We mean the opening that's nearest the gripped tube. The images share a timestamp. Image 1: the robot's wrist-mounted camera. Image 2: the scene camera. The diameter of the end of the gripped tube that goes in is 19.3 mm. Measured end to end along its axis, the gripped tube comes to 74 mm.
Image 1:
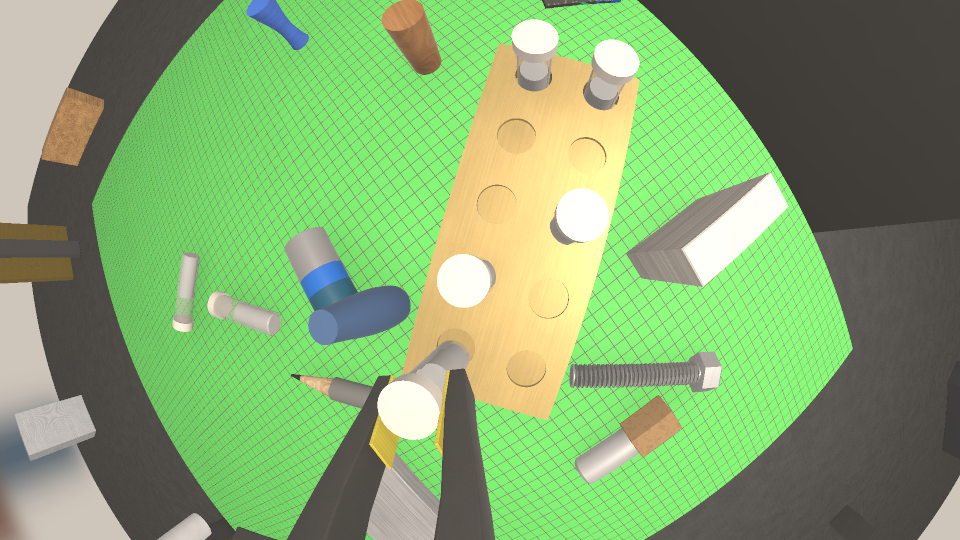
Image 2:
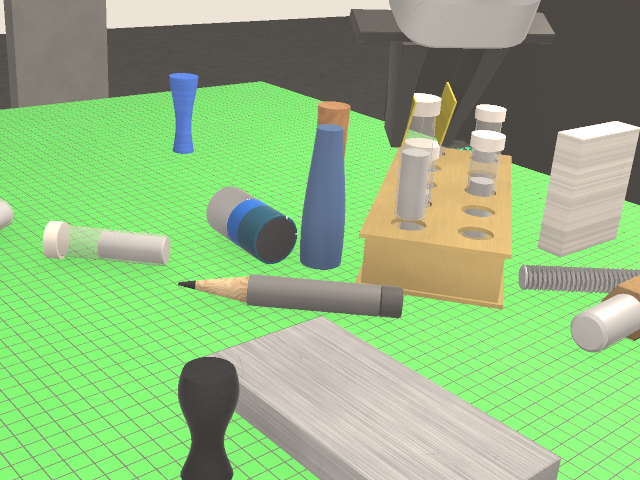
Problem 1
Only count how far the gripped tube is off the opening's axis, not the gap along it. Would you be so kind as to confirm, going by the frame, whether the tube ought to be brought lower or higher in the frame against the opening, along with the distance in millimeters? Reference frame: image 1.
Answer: Higher, 3.7 mm

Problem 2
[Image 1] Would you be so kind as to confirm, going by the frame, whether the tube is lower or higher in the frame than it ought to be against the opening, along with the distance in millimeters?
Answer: Lower, 3.7 mm

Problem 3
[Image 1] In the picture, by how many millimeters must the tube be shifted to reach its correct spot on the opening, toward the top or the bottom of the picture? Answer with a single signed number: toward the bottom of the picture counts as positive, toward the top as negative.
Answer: -3.7 mm
